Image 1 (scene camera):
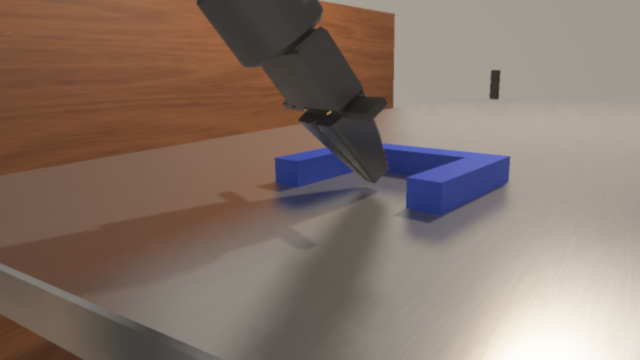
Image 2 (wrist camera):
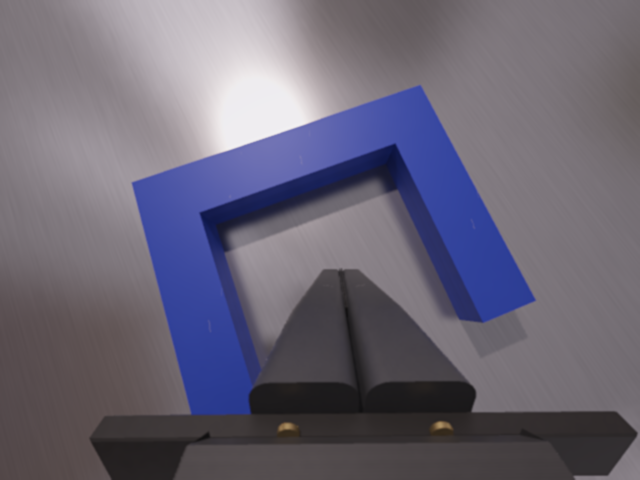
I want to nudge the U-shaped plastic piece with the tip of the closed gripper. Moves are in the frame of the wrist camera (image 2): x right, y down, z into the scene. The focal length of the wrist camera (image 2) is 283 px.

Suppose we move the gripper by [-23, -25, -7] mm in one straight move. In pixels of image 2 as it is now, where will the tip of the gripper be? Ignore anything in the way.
[290, 229]

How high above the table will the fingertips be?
22 mm

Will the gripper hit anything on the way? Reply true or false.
false

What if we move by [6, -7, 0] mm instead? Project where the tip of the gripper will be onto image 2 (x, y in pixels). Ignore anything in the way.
[353, 269]

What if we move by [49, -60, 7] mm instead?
[437, 161]
